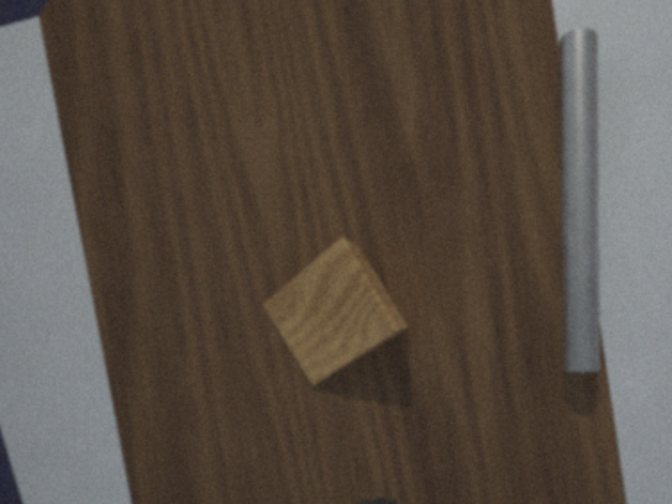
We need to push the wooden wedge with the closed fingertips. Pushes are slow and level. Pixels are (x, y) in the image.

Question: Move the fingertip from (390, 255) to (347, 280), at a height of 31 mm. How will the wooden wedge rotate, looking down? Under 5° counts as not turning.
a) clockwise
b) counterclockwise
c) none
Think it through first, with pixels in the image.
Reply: In the image, it goes mostly left.
The center of mass is at (344, 307). Projected to the push's height, it's at (335, 306).
The push's line passes above the center of mass.
Pushing left, above the center of mass, turns it counterclockwise.
Answer: b
